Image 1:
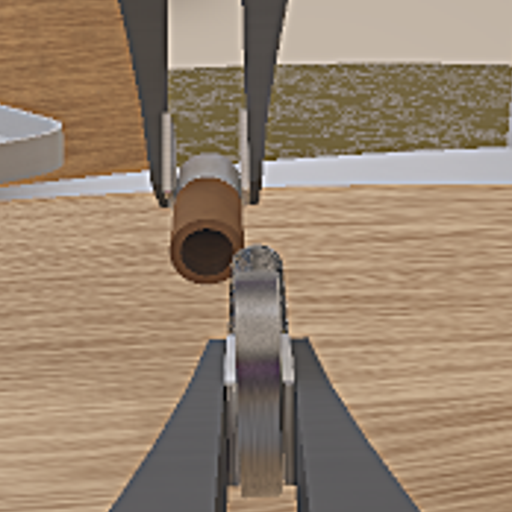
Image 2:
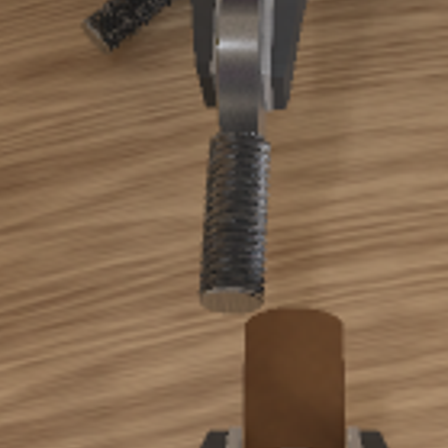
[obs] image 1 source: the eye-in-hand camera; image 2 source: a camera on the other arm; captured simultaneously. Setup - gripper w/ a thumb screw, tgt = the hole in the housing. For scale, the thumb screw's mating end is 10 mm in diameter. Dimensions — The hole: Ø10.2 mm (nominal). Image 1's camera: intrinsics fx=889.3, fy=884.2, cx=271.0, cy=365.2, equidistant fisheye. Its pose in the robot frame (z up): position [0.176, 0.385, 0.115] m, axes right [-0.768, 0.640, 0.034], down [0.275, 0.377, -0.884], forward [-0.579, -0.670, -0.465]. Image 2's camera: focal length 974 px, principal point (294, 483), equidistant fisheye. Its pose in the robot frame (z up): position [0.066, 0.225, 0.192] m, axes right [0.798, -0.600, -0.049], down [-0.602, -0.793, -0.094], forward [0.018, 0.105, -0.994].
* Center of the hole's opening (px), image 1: (207, 252)
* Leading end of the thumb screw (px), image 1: (256, 267)
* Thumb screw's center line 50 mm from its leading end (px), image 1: (260, 430)
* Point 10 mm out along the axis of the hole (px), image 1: (206, 278)
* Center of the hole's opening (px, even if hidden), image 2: (294, 326)
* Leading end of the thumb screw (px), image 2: (231, 303)
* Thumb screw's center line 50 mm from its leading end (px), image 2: (247, 31)
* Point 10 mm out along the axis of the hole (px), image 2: (294, 264)
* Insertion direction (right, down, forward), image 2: [0.00, 0.98, -0.22]
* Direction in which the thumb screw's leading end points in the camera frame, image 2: [-0.03, 0.98, -0.19]
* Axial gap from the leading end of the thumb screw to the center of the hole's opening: 4.3 mm
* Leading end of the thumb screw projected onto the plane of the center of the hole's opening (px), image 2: (230, 330)
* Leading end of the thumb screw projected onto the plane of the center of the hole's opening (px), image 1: (256, 256)
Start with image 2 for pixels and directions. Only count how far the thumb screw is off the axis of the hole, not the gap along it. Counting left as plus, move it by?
-9.2 mm
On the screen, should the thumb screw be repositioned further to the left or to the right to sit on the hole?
It should be repositioned further to the right.
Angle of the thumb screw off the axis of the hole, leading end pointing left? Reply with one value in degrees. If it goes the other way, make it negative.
2
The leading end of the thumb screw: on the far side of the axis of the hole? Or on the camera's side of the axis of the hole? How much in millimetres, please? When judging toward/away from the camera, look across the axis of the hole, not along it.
Far side, 1.5 mm
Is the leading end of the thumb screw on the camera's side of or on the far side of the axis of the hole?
Far side
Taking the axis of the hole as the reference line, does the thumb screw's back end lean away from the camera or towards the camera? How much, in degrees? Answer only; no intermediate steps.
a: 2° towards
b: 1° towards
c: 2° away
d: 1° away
a
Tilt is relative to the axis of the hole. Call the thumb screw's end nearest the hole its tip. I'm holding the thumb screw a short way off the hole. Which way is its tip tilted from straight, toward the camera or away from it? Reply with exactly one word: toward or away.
away
